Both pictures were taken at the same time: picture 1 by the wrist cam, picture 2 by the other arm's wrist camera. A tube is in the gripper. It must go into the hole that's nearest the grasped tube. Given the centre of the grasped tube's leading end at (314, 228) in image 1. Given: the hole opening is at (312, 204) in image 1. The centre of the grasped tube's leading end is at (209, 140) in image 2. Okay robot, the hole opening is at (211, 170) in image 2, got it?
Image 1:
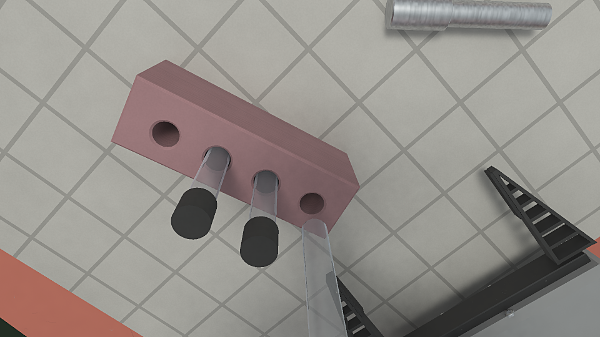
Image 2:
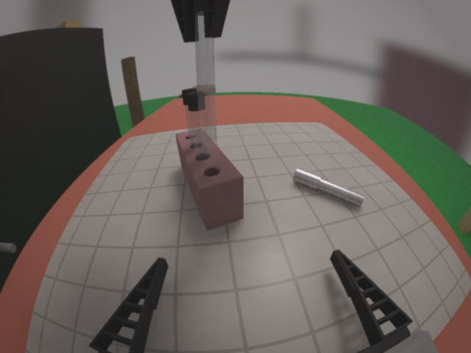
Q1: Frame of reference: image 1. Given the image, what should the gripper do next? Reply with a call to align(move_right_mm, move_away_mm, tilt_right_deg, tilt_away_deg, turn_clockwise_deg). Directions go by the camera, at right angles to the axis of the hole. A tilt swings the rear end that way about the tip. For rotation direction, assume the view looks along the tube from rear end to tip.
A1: align(0.4, 1.6, 0, 2, 0)
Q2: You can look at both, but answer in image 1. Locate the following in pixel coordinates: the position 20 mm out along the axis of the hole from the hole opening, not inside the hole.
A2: (315, 228)
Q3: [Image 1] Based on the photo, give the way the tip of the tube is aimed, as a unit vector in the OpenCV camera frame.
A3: [-0.03, -0.37, 0.93]
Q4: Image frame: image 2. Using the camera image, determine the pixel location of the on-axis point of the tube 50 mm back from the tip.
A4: (205, 61)
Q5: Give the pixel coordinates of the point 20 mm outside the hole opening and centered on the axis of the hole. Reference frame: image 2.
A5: (208, 145)
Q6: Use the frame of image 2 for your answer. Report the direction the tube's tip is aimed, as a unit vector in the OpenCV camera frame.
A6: [-0.01, 0.83, 0.56]
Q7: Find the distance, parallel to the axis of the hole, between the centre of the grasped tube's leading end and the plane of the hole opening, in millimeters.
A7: 23 mm
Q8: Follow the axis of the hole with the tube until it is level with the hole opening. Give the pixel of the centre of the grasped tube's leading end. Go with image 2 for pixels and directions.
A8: (212, 169)
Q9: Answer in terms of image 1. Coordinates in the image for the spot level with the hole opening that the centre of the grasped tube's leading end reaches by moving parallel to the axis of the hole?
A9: (310, 201)
